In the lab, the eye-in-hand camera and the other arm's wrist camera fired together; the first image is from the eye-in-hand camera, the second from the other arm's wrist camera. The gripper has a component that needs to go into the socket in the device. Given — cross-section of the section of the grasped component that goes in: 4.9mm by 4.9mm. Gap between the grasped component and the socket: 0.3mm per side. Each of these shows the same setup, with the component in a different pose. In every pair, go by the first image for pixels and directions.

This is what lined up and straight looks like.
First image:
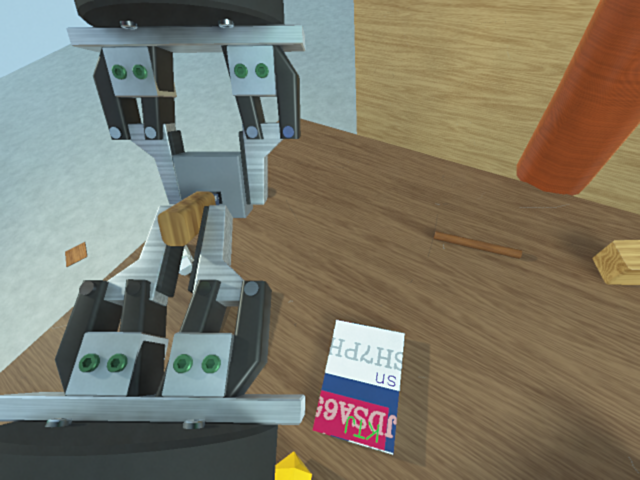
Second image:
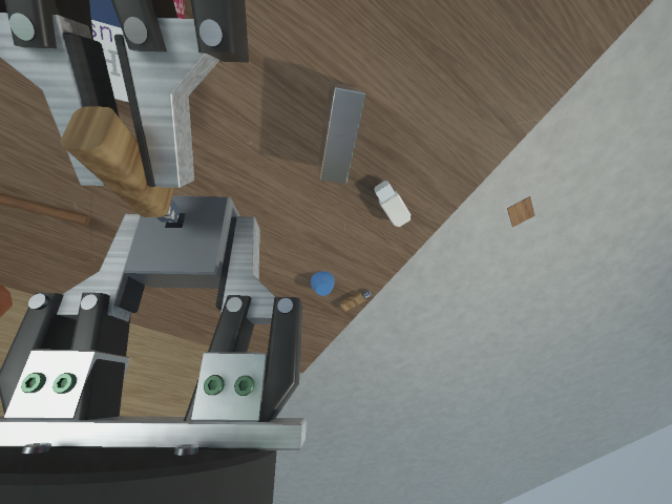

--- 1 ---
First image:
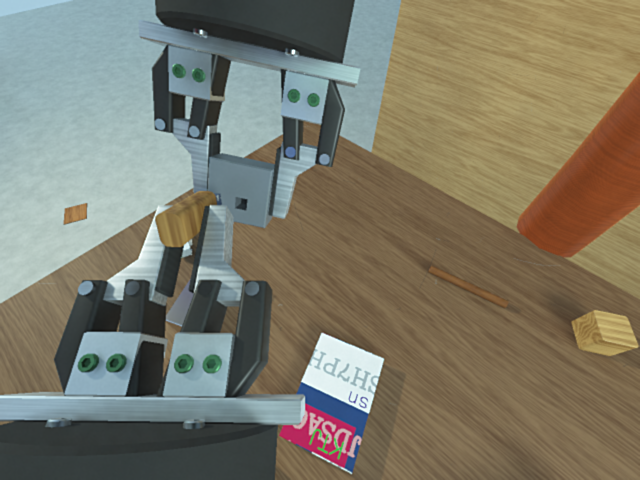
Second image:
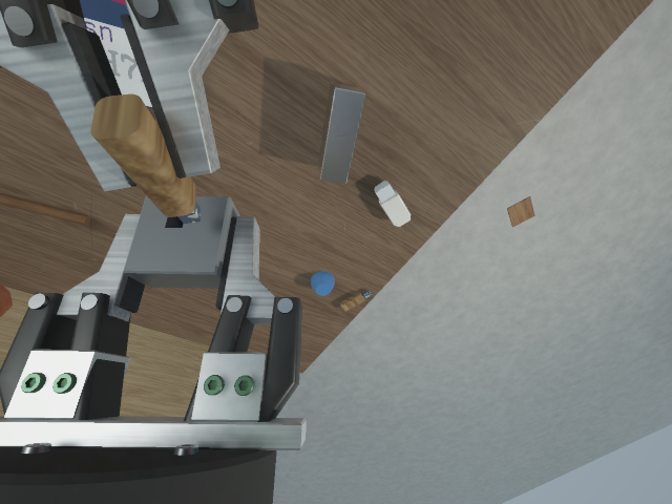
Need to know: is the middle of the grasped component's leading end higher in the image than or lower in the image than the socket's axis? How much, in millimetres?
Higher, 4.2 mm

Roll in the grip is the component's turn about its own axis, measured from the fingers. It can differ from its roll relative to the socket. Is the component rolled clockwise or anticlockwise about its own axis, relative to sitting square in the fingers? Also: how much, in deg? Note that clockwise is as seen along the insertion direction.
0 degrees

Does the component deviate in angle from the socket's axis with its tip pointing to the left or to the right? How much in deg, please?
0 degrees
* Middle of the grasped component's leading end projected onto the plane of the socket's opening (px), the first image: x=222, y=194
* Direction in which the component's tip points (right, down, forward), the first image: [0.08, -0.41, 0.91]

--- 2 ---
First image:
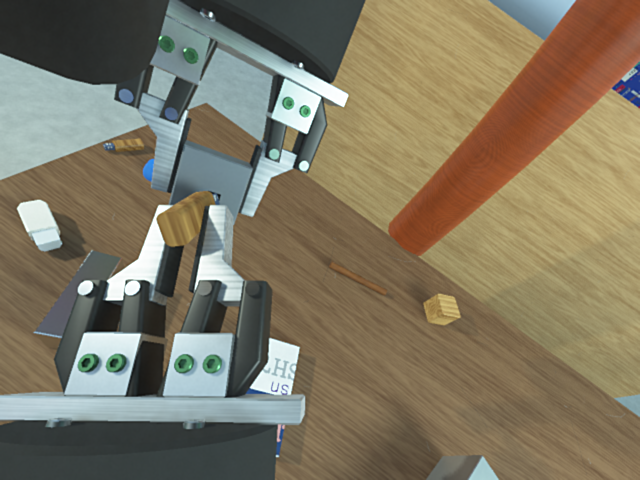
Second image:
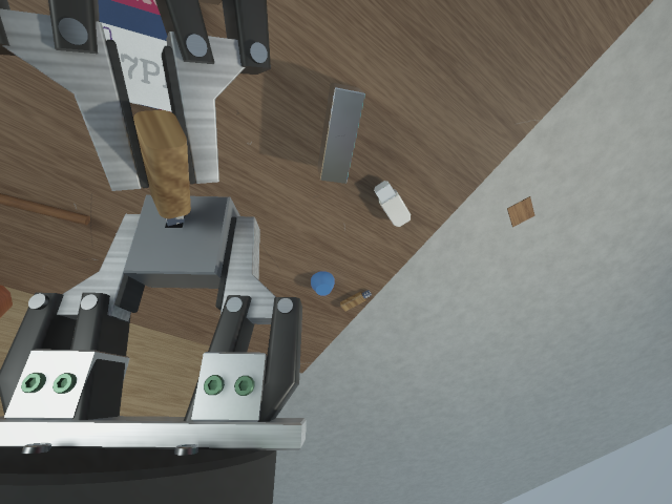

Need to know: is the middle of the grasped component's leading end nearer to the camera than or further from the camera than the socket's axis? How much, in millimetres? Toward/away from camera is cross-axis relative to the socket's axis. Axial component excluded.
Further, 0.1 mm

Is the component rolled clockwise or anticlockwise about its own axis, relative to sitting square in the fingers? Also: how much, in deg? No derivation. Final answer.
Anticlockwise, 7 degrees

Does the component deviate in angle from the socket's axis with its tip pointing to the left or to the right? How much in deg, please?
Right, 20 degrees
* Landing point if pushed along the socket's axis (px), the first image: x=213, y=198
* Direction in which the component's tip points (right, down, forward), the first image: [0.02, -0.39, 0.92]

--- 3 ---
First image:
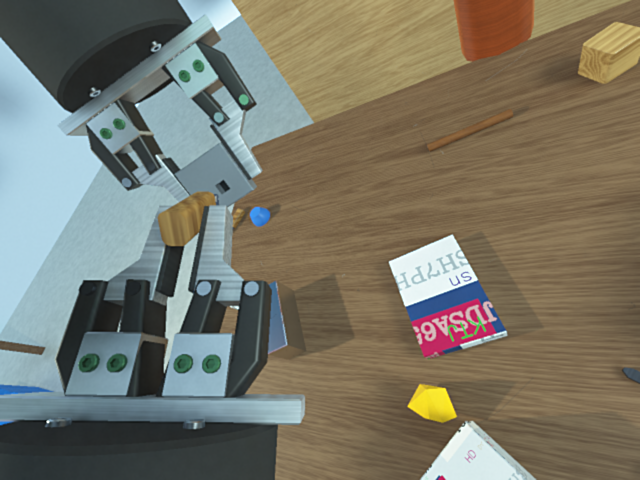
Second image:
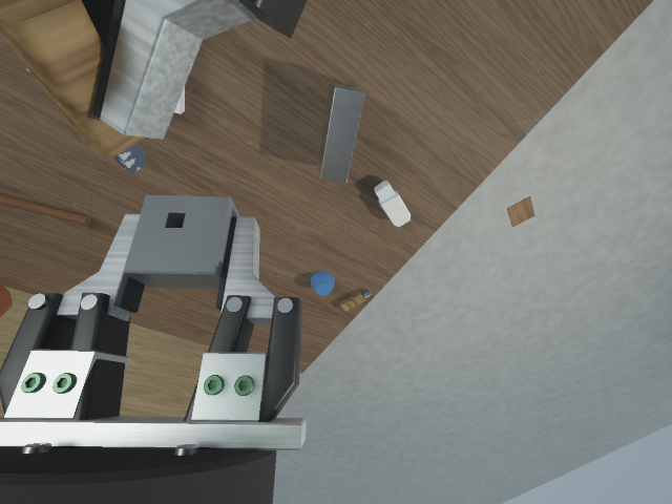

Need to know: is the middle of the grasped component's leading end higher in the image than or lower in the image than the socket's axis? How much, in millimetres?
Lower, 2.4 mm

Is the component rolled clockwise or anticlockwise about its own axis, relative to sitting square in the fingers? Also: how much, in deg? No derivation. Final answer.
Clockwise, 2 degrees

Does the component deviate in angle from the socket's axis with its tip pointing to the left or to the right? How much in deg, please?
Right, 6 degrees
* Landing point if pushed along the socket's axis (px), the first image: x=225, y=191
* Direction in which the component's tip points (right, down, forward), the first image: [0.02, -0.39, 0.92]

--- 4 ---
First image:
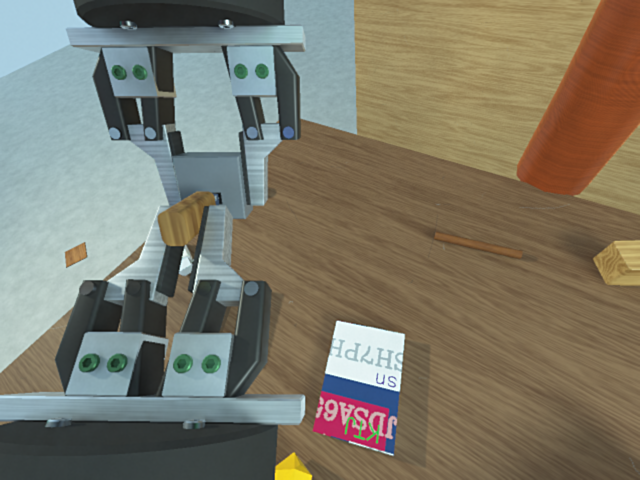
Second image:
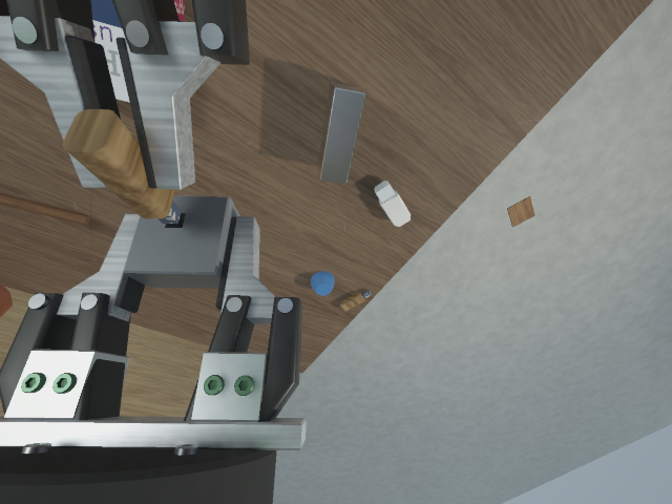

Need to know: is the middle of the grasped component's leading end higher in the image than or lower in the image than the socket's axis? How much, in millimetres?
Higher, 0.2 mm

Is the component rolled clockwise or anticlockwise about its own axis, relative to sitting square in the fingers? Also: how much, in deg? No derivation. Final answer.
0 degrees

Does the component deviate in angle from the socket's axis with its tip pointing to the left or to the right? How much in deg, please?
0 degrees
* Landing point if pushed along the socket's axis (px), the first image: x=215, y=198
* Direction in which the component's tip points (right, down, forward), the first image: [0.02, -0.39, 0.92]

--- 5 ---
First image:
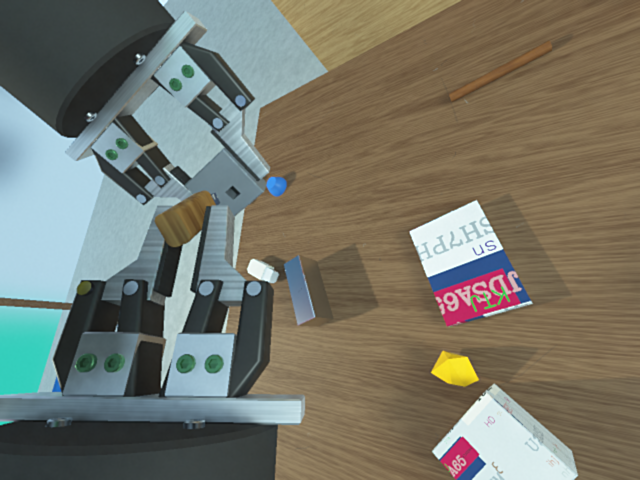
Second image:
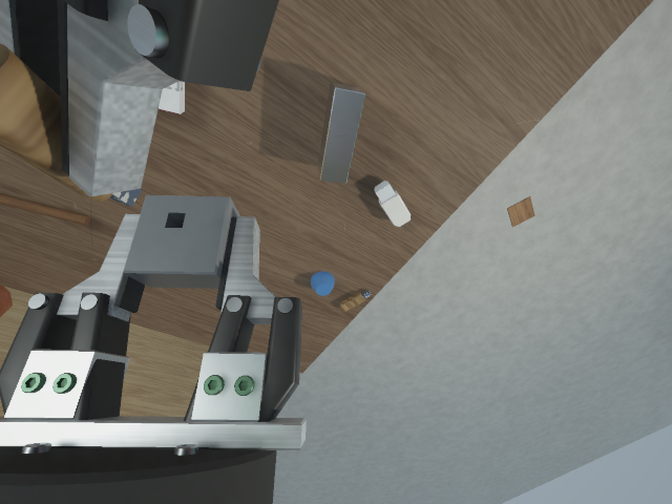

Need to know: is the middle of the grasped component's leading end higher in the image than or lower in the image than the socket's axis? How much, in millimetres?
Higher, 4.5 mm

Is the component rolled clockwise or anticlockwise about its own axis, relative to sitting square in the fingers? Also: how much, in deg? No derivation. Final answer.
Anticlockwise, 19 degrees

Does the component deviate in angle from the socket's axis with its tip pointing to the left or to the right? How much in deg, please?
Right, 4 degrees
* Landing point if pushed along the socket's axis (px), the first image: x=225, y=184
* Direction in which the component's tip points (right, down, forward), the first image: [0.02, -0.39, 0.92]
